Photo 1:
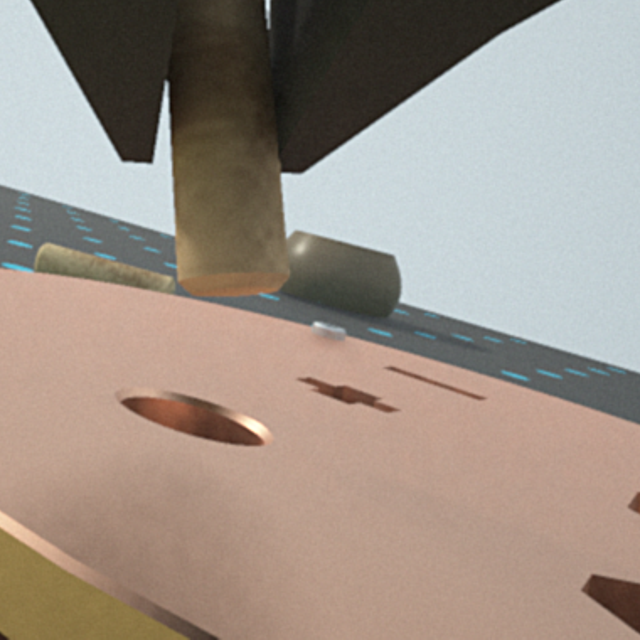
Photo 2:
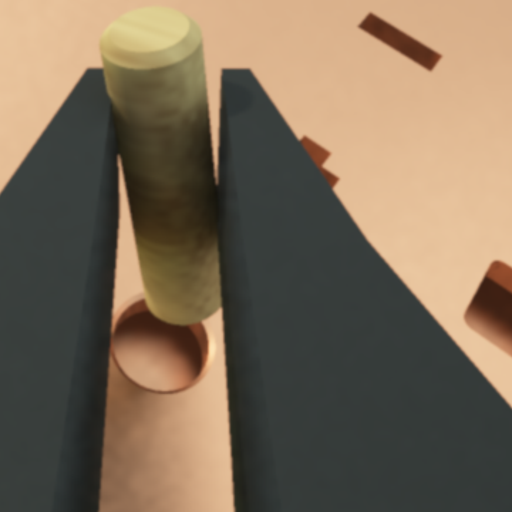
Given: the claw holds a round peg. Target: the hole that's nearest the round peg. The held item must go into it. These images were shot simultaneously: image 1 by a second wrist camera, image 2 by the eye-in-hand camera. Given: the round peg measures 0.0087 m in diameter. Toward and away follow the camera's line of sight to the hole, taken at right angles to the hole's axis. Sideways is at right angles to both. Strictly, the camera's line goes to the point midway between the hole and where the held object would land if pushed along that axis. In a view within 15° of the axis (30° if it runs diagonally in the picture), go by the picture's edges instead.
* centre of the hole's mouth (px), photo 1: [193, 414]
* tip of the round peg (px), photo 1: [234, 292]
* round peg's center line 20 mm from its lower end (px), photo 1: [217, 52]
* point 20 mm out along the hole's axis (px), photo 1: [256, 162]
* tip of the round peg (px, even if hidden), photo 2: [186, 297]
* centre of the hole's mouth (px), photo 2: [162, 340]
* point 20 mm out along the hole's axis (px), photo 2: [198, 255]
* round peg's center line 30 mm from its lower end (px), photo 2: [155, 73]
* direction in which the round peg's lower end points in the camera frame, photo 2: [0.11, 0.79, 0.60]
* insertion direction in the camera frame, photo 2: [-0.17, 0.63, 0.76]
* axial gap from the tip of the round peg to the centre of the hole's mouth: 0.0098 m
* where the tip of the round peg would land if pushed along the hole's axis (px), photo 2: [169, 335]
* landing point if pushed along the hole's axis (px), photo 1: [203, 415]
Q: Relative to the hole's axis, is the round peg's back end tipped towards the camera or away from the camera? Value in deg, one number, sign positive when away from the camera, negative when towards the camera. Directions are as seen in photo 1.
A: 11
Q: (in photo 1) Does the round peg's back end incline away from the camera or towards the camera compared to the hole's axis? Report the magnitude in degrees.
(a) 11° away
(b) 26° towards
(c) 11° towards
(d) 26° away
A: a
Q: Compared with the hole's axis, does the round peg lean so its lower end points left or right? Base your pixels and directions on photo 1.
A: right
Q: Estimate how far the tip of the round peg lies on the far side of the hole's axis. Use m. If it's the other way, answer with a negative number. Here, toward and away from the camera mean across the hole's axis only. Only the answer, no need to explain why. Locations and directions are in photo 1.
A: 0.0008
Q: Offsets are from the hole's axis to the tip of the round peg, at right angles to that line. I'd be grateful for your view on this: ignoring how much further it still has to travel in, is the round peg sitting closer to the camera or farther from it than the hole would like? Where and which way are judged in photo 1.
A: farther
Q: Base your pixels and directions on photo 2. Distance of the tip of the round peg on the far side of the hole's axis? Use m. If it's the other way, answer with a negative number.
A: 0.0010
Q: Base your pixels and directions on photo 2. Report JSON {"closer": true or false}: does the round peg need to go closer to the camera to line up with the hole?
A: {"closer": true}
